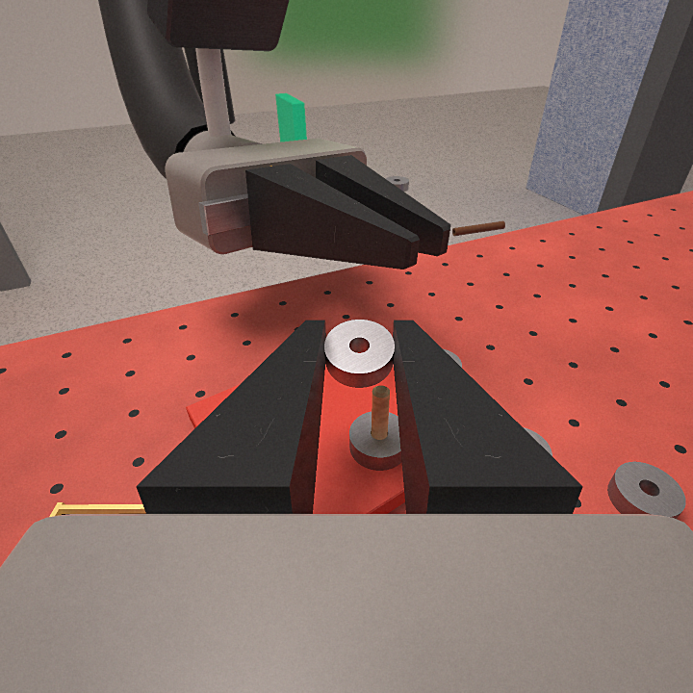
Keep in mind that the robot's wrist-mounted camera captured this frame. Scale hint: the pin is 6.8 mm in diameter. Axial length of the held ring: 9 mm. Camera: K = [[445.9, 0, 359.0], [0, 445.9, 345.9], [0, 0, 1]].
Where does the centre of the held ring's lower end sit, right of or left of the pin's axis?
Left

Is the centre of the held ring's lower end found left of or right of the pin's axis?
Left

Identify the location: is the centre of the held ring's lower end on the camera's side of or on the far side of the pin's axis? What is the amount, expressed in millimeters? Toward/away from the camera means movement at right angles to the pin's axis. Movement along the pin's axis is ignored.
Far side, 3 mm

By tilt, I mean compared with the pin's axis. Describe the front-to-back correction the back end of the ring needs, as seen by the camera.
Leaning away from the camera

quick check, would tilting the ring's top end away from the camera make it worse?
no
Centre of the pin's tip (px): (381, 389)
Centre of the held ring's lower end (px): (359, 360)
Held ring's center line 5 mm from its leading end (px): (359, 351)
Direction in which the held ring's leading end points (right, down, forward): [0.00, 0.64, 0.77]
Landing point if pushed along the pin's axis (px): (359, 382)
